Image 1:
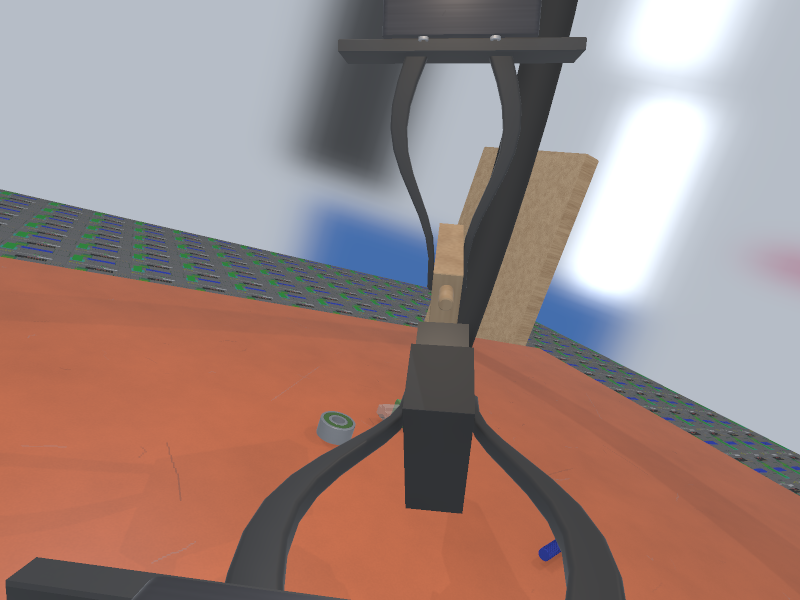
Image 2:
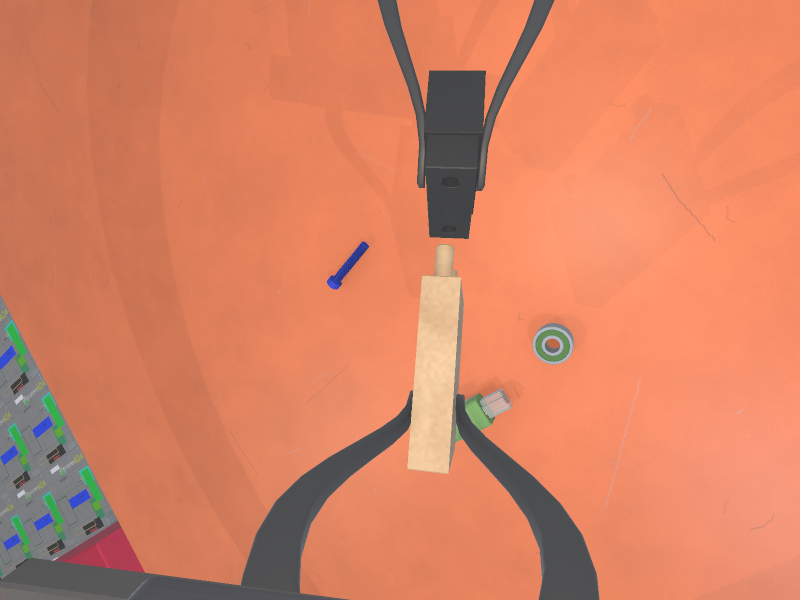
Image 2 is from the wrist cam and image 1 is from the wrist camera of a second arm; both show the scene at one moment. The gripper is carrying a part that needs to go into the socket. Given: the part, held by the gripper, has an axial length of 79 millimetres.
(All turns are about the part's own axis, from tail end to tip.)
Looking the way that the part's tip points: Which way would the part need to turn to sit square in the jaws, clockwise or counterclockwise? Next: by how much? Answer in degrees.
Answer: 3° clockwise
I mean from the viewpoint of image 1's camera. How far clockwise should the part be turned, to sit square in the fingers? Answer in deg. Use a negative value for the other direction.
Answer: -3
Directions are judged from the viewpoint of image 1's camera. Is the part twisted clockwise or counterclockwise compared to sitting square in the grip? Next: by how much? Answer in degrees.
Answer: 3° clockwise
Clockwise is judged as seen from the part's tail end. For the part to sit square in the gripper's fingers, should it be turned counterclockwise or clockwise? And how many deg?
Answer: 3° clockwise
